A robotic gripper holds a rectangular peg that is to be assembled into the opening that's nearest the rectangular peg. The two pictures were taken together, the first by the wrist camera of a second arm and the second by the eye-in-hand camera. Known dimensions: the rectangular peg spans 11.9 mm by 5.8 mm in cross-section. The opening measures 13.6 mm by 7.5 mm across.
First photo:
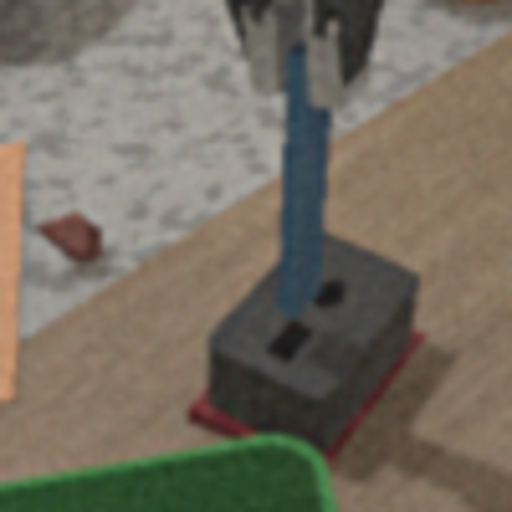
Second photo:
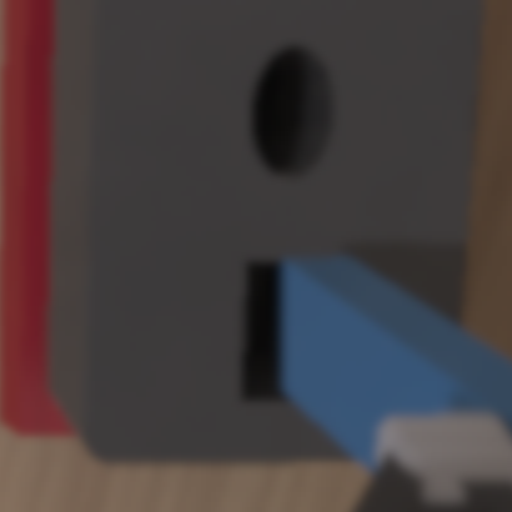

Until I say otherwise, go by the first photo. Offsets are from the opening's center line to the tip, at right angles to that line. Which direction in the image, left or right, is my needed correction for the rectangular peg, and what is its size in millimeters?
Left, 2 mm
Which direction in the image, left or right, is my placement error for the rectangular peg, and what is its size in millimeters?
Right, 2 mm
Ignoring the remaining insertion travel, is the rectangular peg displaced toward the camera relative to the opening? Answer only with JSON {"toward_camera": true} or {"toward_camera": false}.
{"toward_camera": false}
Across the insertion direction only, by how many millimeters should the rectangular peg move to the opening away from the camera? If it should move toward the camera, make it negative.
-2 mm
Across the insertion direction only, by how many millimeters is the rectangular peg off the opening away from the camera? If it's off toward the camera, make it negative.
+2 mm
